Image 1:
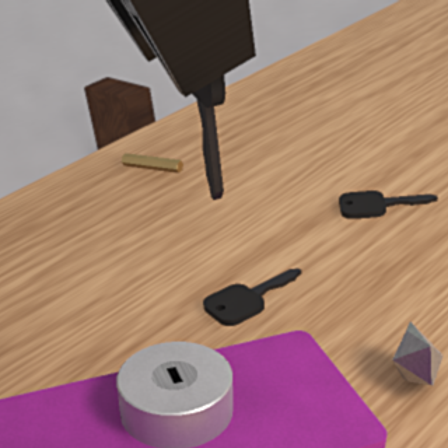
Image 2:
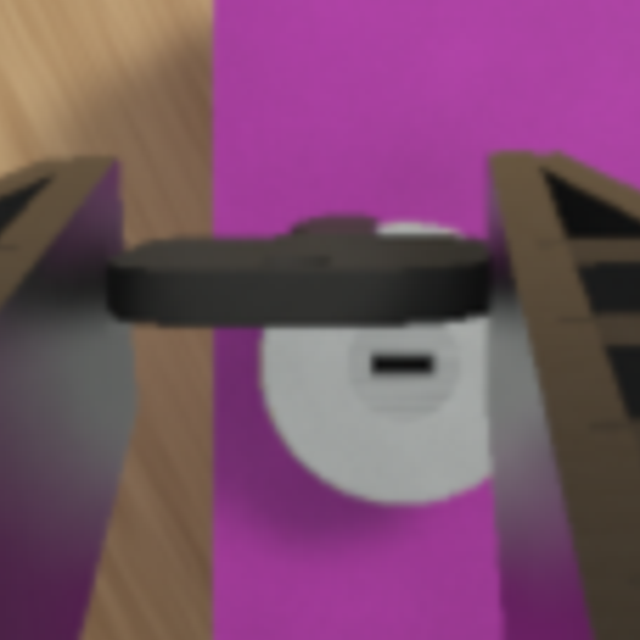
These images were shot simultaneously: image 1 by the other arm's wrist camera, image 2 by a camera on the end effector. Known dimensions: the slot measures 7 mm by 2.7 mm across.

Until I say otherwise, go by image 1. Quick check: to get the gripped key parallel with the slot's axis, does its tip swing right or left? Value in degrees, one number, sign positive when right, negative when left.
-5

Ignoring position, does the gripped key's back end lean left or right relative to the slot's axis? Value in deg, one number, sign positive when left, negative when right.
5

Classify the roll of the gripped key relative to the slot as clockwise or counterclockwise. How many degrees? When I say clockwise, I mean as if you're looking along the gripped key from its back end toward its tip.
0 deg

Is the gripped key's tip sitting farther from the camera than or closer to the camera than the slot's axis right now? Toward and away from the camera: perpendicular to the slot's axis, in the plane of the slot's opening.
farther

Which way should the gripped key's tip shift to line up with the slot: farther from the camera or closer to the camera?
closer
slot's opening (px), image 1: (174, 375)
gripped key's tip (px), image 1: (216, 197)
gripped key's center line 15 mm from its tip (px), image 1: (209, 139)
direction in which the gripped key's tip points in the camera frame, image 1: [0.11, 0.79, 0.61]
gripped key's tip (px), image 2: (338, 227)
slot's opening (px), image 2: (404, 364)
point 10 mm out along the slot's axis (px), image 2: (403, 371)
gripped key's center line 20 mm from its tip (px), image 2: (322, 251)
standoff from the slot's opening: 47.7 mm
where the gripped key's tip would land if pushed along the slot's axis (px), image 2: (359, 233)
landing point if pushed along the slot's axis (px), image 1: (219, 353)
